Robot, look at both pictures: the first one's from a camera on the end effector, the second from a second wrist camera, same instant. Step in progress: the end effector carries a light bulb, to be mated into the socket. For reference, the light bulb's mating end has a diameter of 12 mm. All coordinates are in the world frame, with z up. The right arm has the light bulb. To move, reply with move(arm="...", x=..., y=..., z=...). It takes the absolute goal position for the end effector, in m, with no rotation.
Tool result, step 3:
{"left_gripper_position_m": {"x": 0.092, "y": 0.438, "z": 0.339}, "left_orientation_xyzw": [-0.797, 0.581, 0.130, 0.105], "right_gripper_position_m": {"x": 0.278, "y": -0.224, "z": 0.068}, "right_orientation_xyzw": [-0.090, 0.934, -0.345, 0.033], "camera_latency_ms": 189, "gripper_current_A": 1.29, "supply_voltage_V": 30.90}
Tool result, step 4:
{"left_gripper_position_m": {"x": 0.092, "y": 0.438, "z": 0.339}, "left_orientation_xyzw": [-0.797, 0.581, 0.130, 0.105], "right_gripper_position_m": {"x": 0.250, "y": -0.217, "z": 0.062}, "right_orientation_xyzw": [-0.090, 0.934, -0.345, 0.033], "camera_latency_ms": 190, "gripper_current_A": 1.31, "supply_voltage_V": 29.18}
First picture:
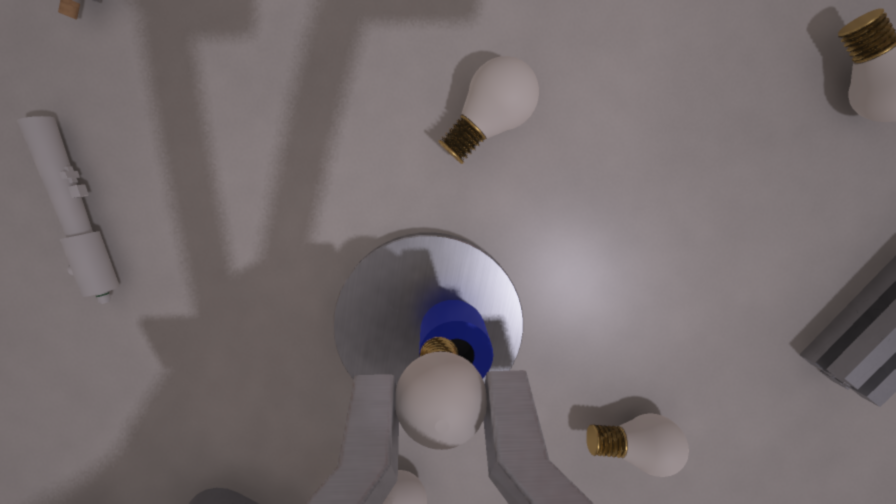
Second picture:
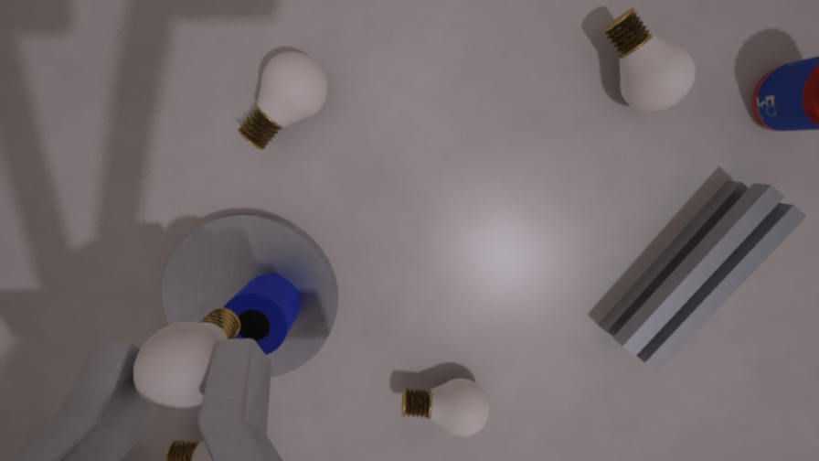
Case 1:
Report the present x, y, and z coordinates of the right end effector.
{"x": 0.250, "y": -0.217, "z": 0.062}
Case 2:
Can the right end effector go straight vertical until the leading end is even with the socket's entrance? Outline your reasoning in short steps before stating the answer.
Now at {"x": 0.250, "y": -0.217, "z": 0.062}
Move by {"x": 0.000, "y": 0.000, "z": -0.010}
x: 0.250 + 0.000 = 0.250
y: -0.217 + 0.000 = -0.217
z: 0.062 - 0.010 = 0.052
=> move(arm="right", x=0.250, y=-0.217, z=0.052)
